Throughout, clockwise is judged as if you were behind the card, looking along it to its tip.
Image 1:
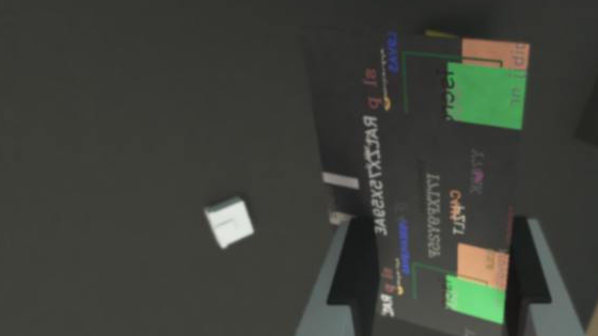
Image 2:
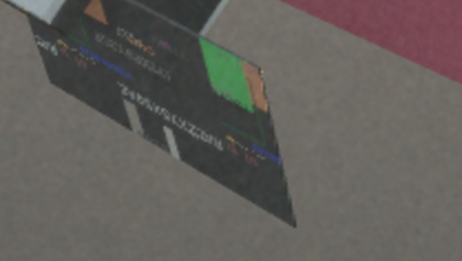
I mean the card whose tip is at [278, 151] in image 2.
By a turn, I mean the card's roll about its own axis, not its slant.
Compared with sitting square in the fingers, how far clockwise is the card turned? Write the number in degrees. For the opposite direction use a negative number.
-22.8

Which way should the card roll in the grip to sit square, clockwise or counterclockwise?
Clockwise
